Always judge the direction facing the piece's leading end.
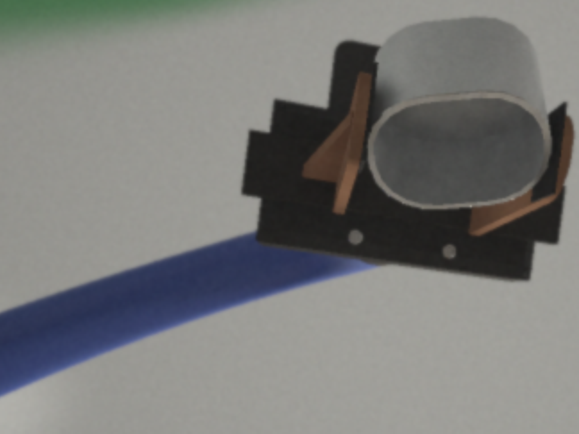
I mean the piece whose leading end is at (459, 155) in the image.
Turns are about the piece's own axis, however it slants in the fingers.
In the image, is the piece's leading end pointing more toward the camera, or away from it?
toward
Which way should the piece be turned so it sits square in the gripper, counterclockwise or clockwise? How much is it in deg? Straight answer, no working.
clockwise, 19 degrees
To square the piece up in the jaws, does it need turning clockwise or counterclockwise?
clockwise
